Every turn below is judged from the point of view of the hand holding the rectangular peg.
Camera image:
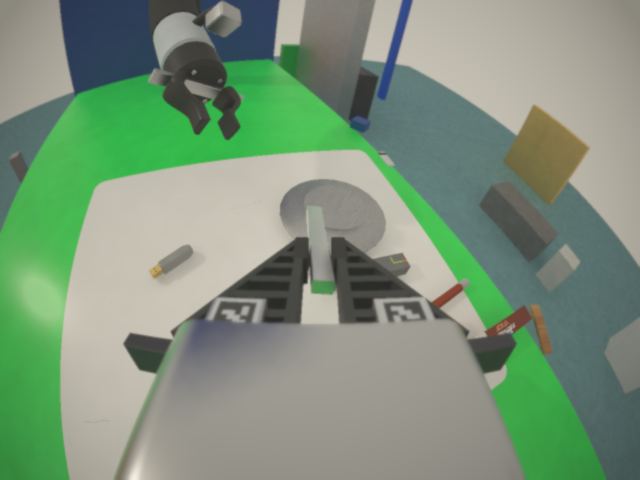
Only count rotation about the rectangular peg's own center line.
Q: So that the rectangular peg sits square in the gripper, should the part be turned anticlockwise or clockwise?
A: anticlockwise
